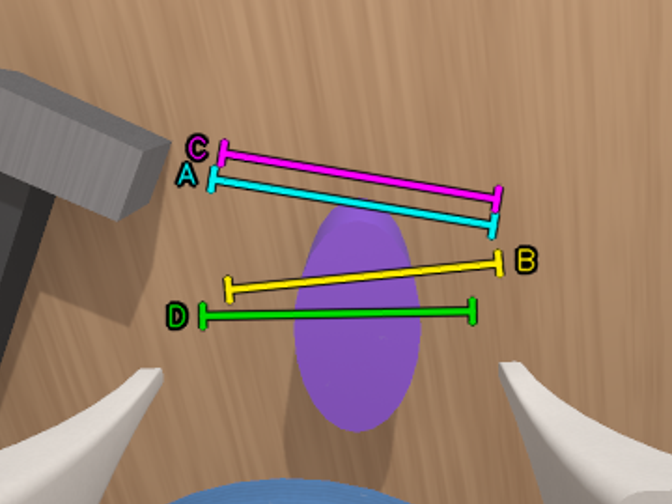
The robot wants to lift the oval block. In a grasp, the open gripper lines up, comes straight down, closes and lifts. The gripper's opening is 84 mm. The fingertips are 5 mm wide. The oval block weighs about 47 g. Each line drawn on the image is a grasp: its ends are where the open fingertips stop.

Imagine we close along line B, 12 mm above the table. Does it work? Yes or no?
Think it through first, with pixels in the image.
Open fingertips: [228, 289] and [498, 263]
Way in: clear.
The fingers overlap it by 15 mm from their tips.
Width at the pads: 34 mm
Once gripped, the pads press on it about 10° from head-on.
Weight: about 47 g
Center of mass: [358, 311], 11 mm horizontally from the middle of where it's gripped
The pads can hold that.
Answer: Yes
